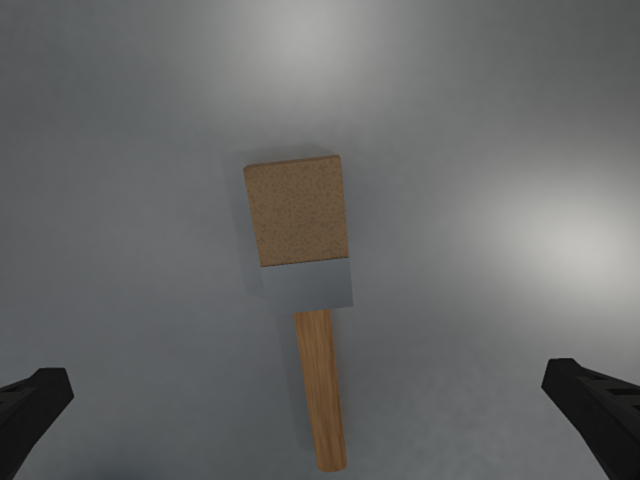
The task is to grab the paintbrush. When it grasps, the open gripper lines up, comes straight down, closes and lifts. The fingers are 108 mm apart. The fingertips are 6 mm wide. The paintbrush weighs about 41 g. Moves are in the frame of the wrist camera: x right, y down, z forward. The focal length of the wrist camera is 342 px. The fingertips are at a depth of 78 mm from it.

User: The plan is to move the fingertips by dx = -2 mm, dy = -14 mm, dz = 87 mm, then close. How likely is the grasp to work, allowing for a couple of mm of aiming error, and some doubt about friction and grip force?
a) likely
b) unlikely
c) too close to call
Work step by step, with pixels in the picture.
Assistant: Open fingertips: [198, 276] and [421, 273]
Their height above the table: 8 mm
Way in: clear.
The fingers overlap it by 5 mm from their tips.
Width at the pads: 41 mm
Once gripped, the pads press on it about 5° from head-on.
Weight: about 41 g
Center of mass: [312, 310], 21 mm horizontally from the middle of where it's gripped
The pads can hold that.
Answer: a
